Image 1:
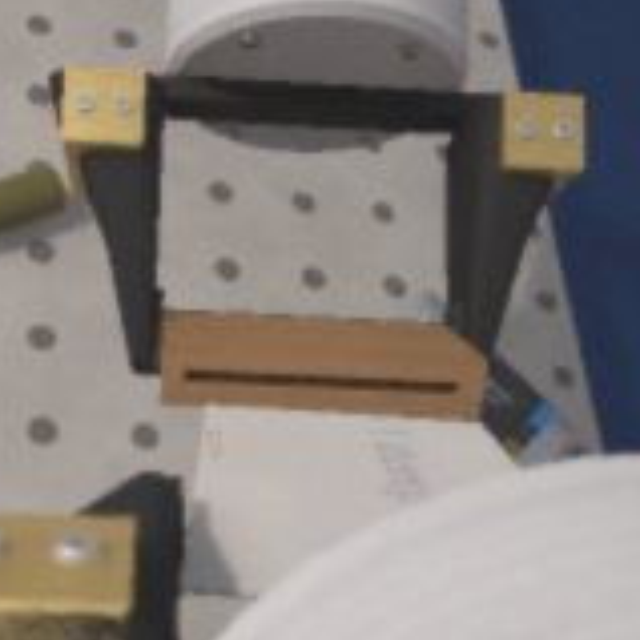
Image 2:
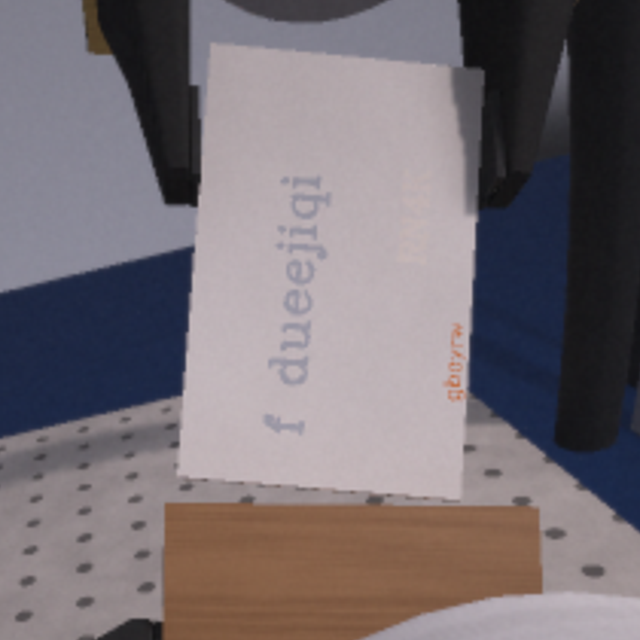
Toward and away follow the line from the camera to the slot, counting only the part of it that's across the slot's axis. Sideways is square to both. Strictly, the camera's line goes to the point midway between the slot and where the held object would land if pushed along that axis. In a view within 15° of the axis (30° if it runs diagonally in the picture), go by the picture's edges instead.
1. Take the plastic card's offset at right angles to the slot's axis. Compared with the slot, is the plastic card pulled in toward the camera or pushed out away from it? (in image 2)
Pushed out
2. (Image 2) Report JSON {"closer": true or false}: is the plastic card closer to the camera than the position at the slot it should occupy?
{"closer": false}
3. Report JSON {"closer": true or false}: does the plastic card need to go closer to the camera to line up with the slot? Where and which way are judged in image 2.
{"closer": true}
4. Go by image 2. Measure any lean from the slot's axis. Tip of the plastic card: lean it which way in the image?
Right
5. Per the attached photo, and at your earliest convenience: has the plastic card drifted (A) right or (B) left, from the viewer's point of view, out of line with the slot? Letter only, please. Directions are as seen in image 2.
B
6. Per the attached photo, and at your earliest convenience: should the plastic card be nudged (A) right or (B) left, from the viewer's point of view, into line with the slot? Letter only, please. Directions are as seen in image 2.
A
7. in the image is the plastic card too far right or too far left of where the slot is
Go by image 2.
too far left
